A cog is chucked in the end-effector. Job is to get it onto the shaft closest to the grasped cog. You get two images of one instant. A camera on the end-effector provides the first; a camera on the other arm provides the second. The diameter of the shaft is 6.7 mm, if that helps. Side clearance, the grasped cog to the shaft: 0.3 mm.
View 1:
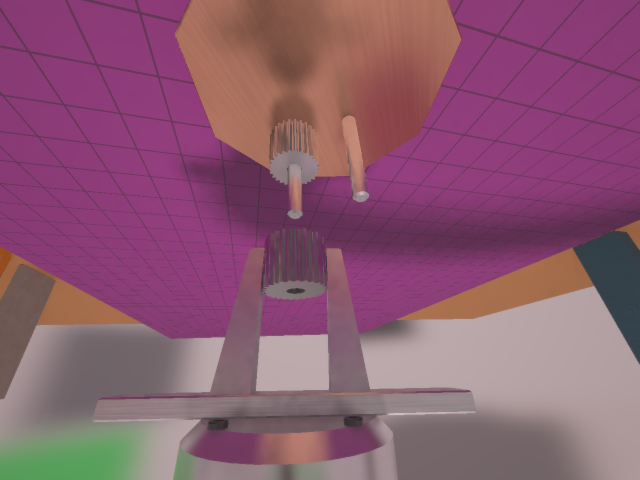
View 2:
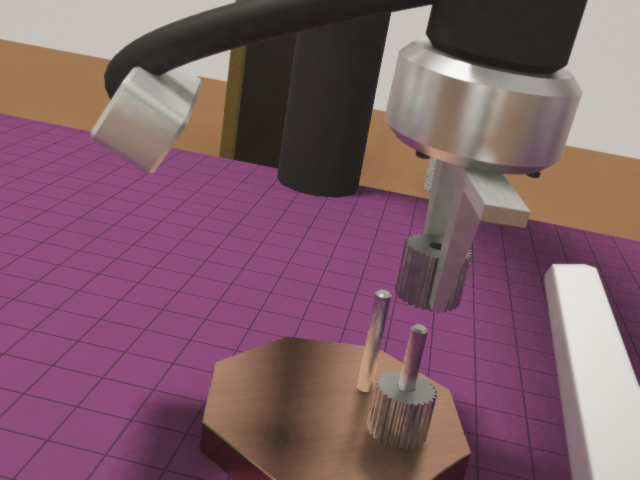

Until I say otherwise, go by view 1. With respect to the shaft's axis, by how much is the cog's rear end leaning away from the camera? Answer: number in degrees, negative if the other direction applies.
0
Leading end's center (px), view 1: (295, 242)
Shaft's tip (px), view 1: (295, 215)
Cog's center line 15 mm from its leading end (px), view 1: (295, 276)
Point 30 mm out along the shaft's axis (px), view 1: (296, 280)
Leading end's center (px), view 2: (427, 296)
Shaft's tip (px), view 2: (420, 327)
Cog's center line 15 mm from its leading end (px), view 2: (435, 260)
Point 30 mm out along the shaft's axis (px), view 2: (436, 256)
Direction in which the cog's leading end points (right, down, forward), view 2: [-0.15, 0.92, 0.37]
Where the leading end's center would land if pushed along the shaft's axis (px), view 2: (420, 327)
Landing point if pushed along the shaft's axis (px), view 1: (294, 216)
